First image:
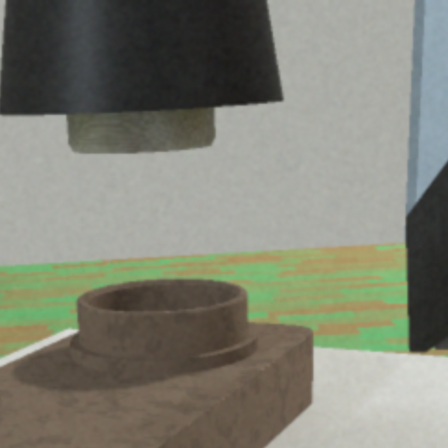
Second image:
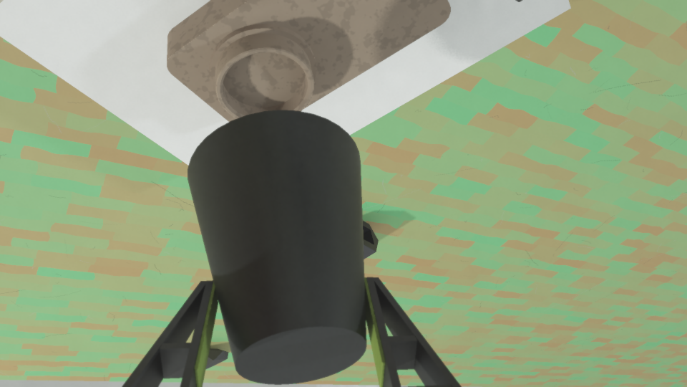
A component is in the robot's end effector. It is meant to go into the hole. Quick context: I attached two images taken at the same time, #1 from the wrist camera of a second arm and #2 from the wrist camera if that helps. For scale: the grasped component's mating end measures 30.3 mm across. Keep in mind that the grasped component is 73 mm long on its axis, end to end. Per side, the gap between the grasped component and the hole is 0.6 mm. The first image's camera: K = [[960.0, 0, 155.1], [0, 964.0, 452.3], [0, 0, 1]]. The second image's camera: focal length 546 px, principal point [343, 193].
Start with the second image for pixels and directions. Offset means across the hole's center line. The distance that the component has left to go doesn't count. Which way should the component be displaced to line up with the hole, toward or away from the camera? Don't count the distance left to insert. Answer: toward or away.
toward
